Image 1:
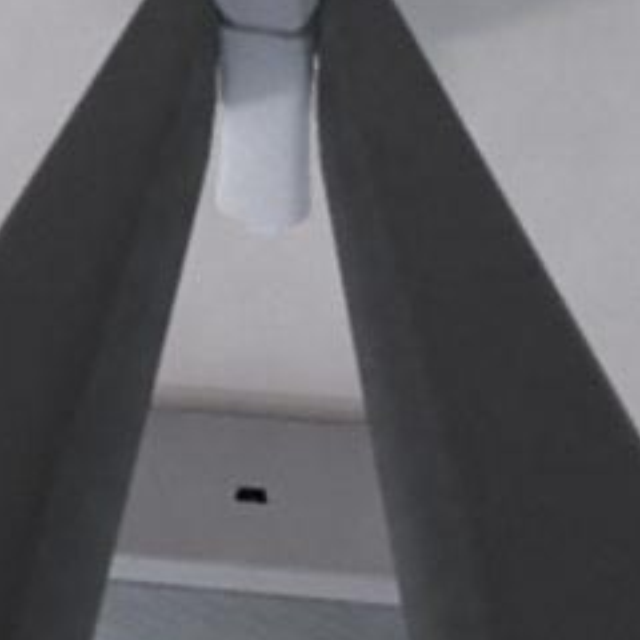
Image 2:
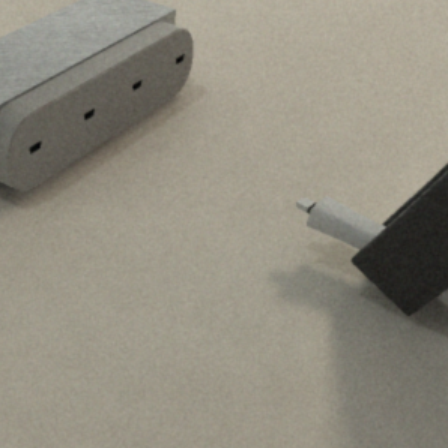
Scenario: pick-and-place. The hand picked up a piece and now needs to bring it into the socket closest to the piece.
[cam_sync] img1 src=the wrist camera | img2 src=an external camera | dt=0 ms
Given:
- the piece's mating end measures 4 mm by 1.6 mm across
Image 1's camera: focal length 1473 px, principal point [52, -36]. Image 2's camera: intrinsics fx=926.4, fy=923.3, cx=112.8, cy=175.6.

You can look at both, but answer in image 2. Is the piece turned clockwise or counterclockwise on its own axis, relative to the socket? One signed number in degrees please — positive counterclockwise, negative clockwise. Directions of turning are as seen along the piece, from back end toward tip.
-9

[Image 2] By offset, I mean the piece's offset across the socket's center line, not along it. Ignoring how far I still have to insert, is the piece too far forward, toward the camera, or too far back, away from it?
It's too far back.

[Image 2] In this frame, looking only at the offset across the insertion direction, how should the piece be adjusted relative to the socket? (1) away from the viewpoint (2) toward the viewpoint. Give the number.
2

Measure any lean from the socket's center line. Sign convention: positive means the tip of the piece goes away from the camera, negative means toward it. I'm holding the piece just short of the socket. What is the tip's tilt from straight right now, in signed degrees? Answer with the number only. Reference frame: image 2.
-4

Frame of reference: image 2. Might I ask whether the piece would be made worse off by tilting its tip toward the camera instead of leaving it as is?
Yes

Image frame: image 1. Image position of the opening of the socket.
[251, 494]

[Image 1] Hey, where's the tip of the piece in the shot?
[262, 230]

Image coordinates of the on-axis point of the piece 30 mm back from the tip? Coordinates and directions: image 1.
[268, 28]

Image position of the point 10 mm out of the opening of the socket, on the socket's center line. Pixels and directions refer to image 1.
[252, 461]

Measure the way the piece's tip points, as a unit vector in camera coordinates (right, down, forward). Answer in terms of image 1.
[0.07, 0.77, 0.63]

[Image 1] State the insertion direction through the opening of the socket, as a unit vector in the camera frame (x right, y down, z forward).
[0.08, 0.70, 0.71]

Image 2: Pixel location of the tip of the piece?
[298, 201]

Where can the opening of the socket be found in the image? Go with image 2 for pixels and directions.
[89, 114]

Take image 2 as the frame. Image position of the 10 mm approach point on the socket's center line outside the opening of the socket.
[119, 126]

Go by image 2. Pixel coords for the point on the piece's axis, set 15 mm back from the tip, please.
[357, 230]

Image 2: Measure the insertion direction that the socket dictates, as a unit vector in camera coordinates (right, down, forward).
[-0.79, -0.34, 0.50]

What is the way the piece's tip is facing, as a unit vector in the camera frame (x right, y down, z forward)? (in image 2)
[-0.79, -0.42, 0.44]

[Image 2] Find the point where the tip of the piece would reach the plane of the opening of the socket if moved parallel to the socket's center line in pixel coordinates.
[89, 118]

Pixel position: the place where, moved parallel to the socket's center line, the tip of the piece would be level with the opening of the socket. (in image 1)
[252, 487]
